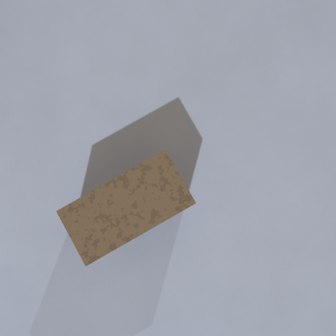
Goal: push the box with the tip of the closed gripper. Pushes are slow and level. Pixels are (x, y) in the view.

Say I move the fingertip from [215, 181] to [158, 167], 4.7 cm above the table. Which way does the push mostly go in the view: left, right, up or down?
left

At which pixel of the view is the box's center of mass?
[130, 203]

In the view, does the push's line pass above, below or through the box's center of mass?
Above it

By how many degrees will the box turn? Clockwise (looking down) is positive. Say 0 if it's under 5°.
-21
